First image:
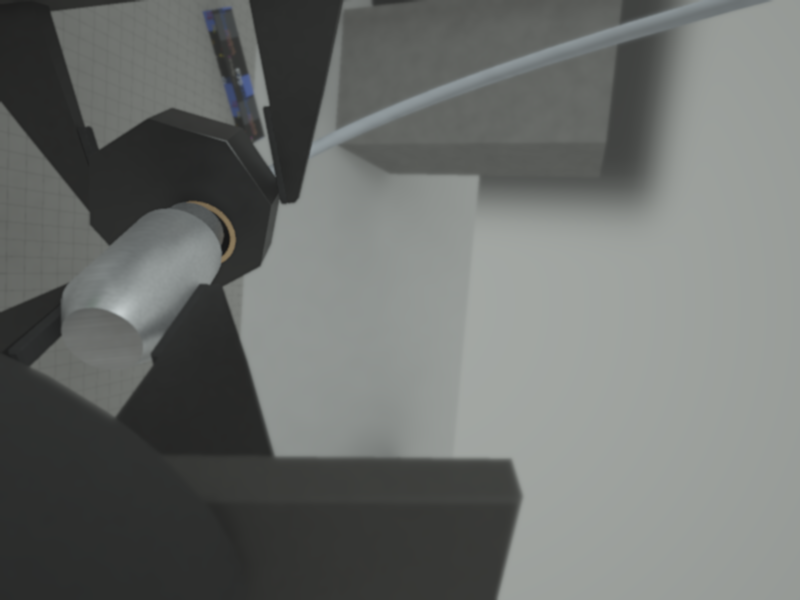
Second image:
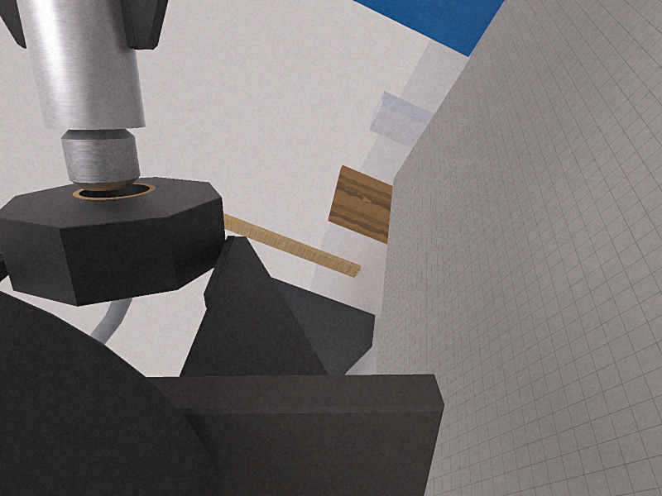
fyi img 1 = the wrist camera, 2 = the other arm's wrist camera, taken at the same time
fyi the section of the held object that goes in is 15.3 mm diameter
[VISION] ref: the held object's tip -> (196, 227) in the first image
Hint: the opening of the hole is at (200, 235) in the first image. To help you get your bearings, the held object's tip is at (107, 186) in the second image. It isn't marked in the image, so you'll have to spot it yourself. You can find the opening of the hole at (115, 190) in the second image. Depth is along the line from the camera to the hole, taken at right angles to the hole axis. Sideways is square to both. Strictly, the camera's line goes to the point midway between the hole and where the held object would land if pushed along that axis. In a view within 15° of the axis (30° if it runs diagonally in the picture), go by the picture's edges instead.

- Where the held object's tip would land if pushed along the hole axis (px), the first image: (198, 224)
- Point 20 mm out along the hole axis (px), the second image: (100, 106)
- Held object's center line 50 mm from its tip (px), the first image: (105, 336)
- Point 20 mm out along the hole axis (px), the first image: (173, 267)
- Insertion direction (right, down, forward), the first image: [-0.03, -0.50, 0.86]

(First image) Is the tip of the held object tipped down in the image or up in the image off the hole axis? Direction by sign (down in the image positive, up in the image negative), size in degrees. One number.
-1

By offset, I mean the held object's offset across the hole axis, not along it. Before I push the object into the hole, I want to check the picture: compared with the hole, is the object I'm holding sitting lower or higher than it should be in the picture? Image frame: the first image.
higher

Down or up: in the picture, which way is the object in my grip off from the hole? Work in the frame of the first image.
up
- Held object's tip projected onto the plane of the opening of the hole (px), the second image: (108, 193)
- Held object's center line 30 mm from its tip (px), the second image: (84, 50)

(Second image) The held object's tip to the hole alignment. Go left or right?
Right

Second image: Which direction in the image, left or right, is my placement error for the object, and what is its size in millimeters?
Left, 1.6 mm
